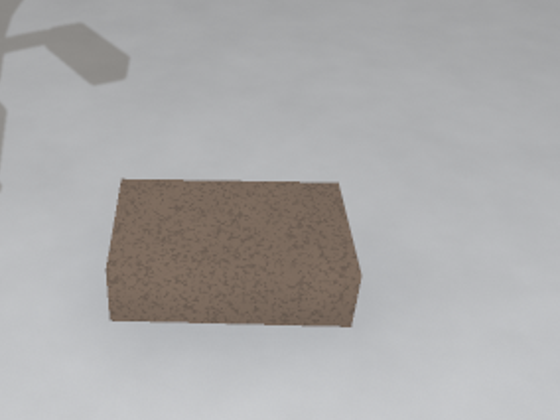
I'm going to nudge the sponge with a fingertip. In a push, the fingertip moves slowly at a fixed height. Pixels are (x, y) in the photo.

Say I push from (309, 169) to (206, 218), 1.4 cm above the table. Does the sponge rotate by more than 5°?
Yes.
